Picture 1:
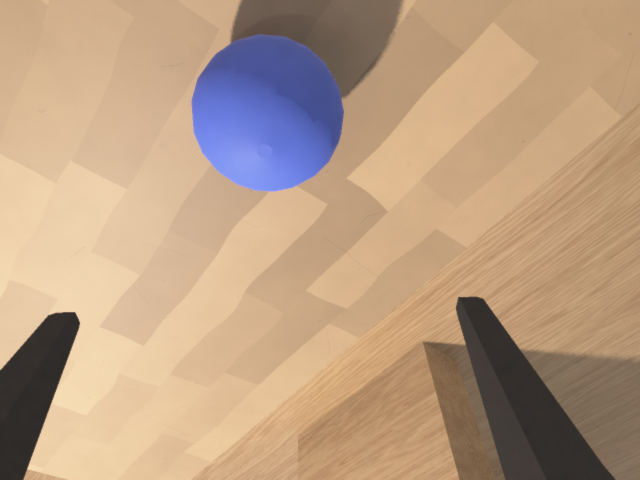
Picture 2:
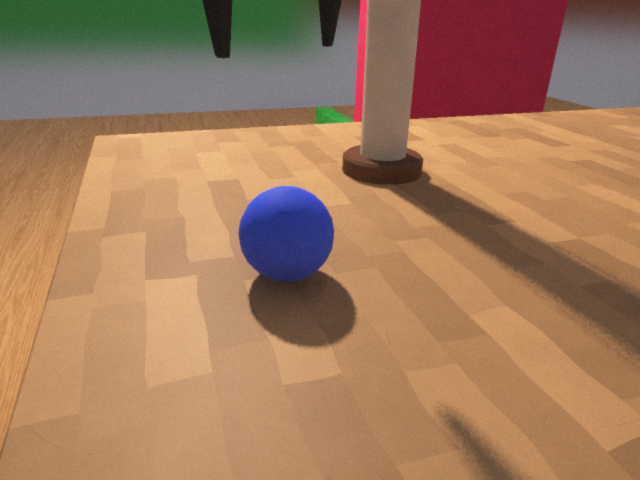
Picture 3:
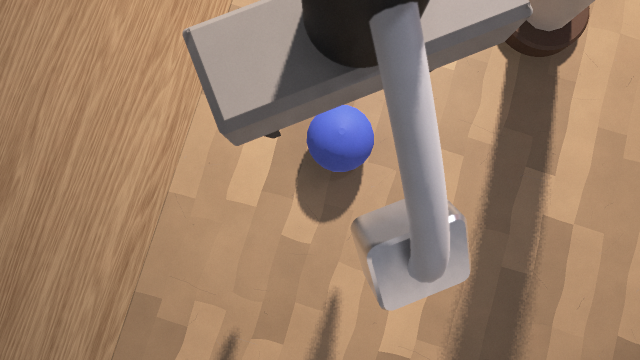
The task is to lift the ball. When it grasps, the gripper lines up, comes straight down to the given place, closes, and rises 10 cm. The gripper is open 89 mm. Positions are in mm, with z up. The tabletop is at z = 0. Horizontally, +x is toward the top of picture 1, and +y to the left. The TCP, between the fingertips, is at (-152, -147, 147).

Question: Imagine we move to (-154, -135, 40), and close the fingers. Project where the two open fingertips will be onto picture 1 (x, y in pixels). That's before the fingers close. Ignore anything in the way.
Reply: (143, 127) and (358, 121)

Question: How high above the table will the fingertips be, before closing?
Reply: 40 mm

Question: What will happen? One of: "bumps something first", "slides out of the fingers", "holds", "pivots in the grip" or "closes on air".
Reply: holds

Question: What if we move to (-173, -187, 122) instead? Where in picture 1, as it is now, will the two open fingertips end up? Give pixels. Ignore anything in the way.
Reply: (260, 299) and (550, 288)

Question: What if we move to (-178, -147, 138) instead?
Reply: (117, 356) and (433, 343)

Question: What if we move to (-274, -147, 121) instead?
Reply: (187, 465) and (391, 456)
